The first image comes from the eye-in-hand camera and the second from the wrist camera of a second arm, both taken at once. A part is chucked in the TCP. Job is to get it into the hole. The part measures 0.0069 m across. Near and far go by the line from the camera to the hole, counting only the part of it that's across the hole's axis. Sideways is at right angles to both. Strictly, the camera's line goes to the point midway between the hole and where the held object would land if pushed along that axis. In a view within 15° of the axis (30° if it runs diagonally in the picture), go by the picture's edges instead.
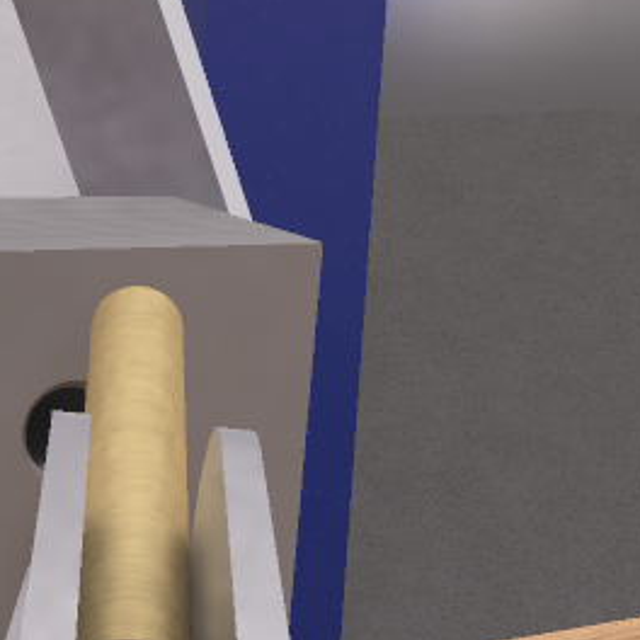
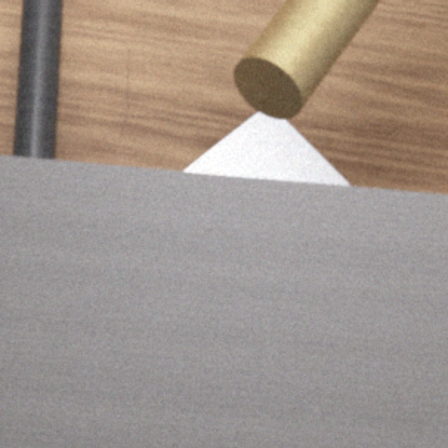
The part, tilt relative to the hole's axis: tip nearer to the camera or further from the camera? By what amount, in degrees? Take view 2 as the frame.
14° nearer
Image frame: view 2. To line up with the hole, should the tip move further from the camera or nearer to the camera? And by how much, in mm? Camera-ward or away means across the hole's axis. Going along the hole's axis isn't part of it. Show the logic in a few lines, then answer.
View 2: tip at (267, 89), hole at (250, 244)
View 1: tip at (137, 328), hole at (70, 433)
Let g be the gap along the axis, d the offset away from view 2's camera, and s the offset to the right in view 2
s ≈ 0.5 mm
In view 2 it looks 13.6 mm out along the axis: 0.93 g - 0.36 d = 13.6
In view 1 it looks -9.3 mm across the axis (down is positive): 0.88 d + 0.47 s = -9.3
Solving: g = 10.4 mm, d = -10.8 mm
Final answer: 10.8 mm further
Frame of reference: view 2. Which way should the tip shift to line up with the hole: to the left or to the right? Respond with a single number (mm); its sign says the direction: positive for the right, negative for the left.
-0.5
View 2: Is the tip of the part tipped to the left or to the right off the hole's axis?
Left
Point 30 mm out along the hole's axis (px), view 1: (260, 544)
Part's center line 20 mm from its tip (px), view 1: (134, 448)
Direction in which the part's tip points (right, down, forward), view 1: [0.02, -0.47, 0.88]
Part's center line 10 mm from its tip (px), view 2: (321, 18)
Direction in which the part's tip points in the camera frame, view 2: [-0.50, 0.74, -0.44]
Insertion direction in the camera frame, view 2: [-0.07, 0.96, -0.27]
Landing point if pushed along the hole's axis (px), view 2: (259, 198)
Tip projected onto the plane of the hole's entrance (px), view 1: (77, 301)
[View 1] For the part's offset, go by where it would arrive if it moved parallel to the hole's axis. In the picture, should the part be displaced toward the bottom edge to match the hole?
Yes
